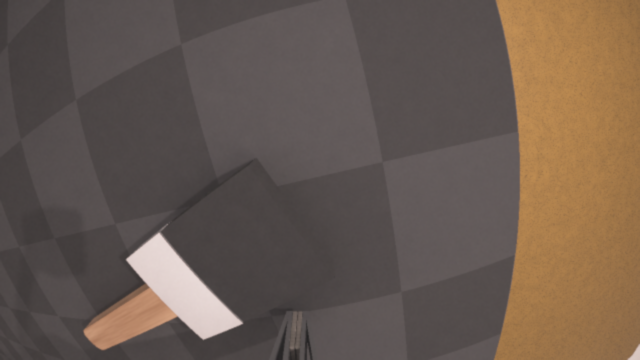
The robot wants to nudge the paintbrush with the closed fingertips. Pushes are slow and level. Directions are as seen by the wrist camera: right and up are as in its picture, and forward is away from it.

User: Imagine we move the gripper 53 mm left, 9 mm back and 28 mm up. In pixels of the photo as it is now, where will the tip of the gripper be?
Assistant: (172, 260)

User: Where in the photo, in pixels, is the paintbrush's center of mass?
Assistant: (176, 290)

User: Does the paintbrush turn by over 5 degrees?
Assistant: Yes.
